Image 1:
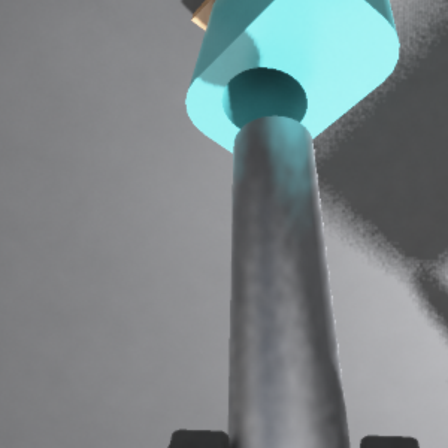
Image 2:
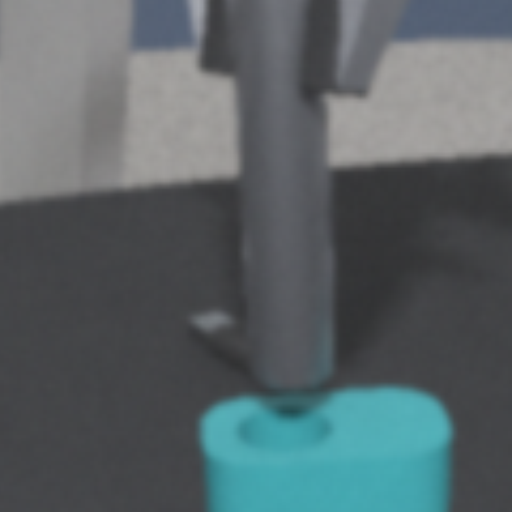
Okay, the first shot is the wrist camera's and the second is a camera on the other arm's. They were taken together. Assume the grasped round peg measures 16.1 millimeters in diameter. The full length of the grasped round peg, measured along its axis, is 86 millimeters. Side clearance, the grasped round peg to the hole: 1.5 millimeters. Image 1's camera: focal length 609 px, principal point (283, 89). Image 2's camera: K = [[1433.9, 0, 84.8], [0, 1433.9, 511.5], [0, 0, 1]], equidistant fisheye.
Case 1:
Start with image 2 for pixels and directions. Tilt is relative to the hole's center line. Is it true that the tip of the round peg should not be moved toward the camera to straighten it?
No
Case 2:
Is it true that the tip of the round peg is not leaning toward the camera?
Yes
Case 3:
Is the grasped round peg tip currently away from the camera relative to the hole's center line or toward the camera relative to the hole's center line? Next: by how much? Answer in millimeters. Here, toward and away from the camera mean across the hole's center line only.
toward, 1.6 mm
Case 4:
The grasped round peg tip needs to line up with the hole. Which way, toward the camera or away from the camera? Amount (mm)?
away, 1.6 mm
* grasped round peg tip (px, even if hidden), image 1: (273, 140)
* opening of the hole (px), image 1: (264, 103)
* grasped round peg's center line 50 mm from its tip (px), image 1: (285, 391)
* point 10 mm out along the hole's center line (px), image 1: (261, 131)
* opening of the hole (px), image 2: (284, 428)
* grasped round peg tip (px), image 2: (292, 372)
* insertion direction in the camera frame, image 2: [0.10, 0.86, 0.49]
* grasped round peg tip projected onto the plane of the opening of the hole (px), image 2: (294, 432)
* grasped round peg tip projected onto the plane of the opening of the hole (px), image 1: (276, 103)
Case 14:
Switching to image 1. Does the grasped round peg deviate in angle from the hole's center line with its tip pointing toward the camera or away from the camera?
toward
